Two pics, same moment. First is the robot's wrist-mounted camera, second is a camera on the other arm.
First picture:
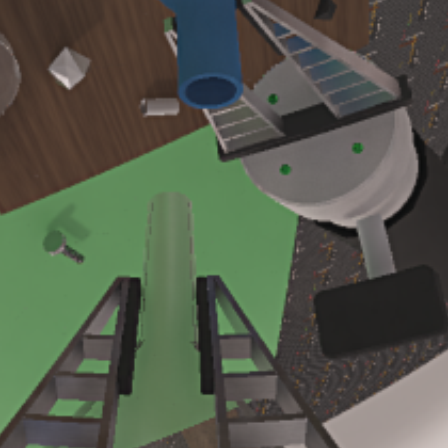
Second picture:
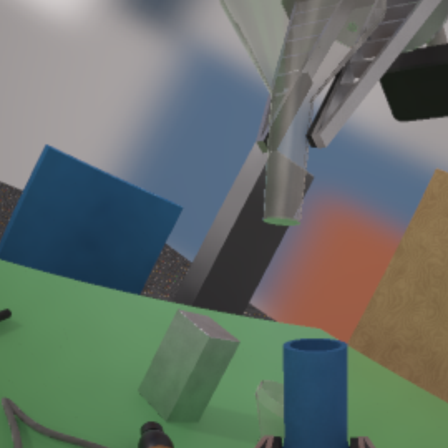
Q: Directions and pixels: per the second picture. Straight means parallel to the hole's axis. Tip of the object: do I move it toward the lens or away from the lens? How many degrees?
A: Away from the lens, 10°

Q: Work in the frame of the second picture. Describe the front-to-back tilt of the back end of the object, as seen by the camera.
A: Leaning away from the camera

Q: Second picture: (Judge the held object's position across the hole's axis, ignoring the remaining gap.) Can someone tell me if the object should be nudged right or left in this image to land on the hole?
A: It should be nudged right.

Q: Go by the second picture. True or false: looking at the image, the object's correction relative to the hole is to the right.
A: True

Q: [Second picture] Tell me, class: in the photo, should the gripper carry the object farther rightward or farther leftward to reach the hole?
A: It should carry it farther rightward.

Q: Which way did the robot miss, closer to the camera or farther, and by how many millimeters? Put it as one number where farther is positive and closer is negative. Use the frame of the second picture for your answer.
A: +7.3 mm

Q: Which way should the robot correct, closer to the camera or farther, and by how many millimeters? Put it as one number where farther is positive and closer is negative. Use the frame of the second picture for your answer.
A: -7.3 mm

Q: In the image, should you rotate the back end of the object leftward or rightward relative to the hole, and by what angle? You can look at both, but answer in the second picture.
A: Leftward, 4°

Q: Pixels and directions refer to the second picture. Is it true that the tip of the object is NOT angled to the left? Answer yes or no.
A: no

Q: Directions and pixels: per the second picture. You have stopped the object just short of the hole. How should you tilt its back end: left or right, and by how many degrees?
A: Left, 4°
